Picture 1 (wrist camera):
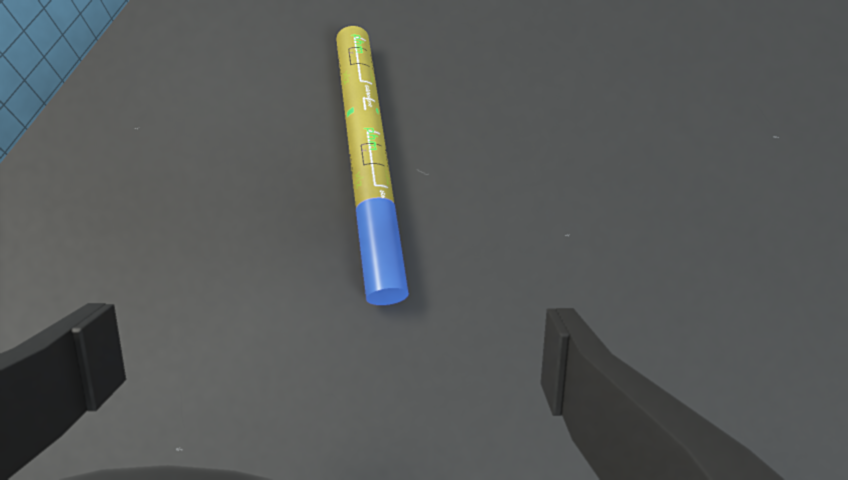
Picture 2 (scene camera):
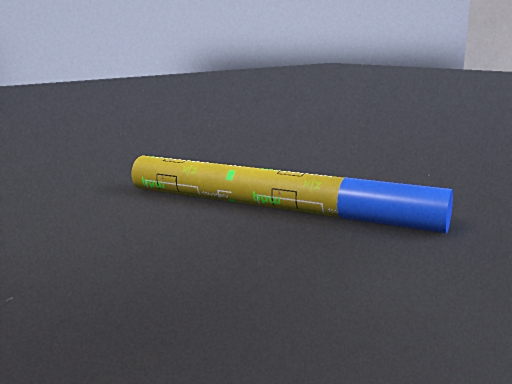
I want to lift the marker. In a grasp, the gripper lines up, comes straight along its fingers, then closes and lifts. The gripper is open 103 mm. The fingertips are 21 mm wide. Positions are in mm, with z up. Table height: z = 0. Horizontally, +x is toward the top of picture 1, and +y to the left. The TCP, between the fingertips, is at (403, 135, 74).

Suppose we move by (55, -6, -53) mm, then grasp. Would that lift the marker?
No

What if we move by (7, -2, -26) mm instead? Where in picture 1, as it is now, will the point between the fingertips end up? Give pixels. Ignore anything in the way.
(351, 346)

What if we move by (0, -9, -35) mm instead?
(376, 380)

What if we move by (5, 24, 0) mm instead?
(236, 325)

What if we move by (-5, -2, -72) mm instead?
(363, 420)
